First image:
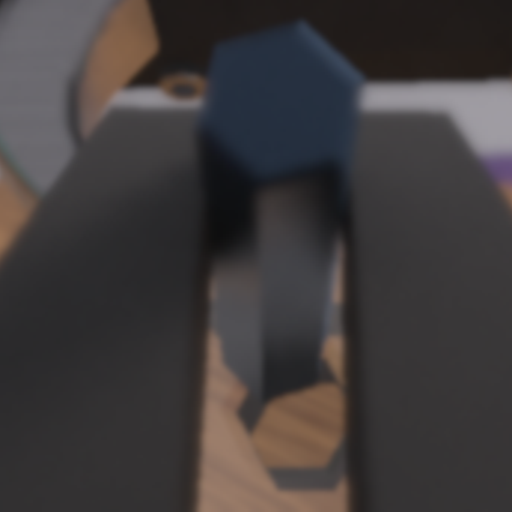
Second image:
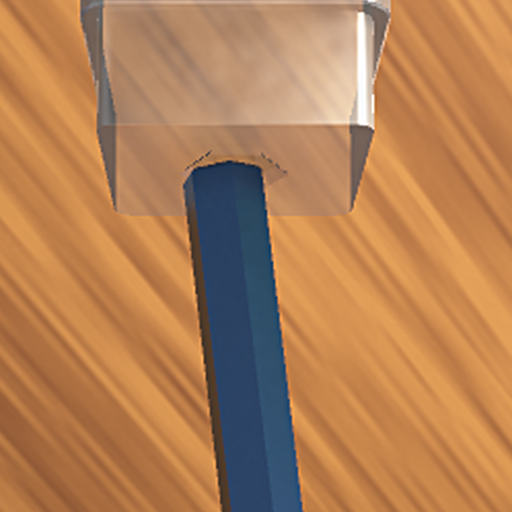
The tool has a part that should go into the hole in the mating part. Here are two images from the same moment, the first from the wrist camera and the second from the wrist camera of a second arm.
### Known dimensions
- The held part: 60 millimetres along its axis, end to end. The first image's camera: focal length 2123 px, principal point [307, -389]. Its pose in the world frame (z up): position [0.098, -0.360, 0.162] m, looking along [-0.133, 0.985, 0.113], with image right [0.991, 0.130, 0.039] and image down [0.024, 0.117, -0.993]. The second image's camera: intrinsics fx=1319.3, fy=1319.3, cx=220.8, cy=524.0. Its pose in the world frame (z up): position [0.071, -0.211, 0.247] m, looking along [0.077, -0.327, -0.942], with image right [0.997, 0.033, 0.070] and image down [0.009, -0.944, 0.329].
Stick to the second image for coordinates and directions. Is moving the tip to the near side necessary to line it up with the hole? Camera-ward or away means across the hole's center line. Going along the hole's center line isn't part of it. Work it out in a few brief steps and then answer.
The second image: tip at [221, 172], hole at [234, 173]
The first image: tip at [275, 347], hole at [294, 409]
Let g be the gap along the axis, d the offset away from the second image's camera, and s the offset to the right in the second image
s ≈ -1.1 mm
In the second image it looks -0.2 mm out along the axis: 0.93 g + 0.36 d = -0.2
In the first image it looks 3.8 mm out along the axis: 0.23 g - 0.87 d - 0.44 s = 3.8
Solving: g = 1.1 mm, d = -3.5 mm
Answer: No
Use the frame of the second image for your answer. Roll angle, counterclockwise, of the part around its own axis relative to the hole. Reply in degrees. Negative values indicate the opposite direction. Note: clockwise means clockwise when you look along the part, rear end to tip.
17
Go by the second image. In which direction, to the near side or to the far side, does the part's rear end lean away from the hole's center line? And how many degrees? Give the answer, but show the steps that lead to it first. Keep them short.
If it were straight, the part would be seen about 69° from end-on
It's seen about 73° from end-on
Its rear end leans 73 - 69 = 4° to the far side, so its tip points to the near side
Answer: 4° to the far side
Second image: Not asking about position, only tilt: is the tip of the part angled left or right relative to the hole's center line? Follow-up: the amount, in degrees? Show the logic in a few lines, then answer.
Tip at [221, 172]
20 mm back along its center line: [248, 401]
If it were straight, that would be at [221, 399]
The difference has a component of 27.3 px right
At about 11.74 px/mm, that's 27.3 / 11.74 = 2.3 mm
Its rear end leans asin(2.3 / 20) = 7° that way, so its tip points left
Answer: 7° left
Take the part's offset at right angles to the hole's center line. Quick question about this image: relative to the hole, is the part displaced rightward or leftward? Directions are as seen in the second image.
It's displaced leftward.
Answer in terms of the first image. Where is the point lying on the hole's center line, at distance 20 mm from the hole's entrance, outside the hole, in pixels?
[256, 330]
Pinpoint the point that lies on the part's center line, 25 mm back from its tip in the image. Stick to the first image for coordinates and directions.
[277, 271]
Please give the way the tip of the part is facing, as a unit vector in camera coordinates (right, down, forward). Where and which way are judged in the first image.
[-0.02, 0.47, 0.88]
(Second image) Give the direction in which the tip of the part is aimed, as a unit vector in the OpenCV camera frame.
[-0.12, -0.99, 0.03]
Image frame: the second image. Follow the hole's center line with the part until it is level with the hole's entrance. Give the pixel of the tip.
[221, 158]
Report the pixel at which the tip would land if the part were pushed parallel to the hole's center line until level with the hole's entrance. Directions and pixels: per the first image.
[277, 352]
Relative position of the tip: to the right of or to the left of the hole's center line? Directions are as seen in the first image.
Left
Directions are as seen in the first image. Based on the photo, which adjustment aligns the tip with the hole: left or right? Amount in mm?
1.1 mm right
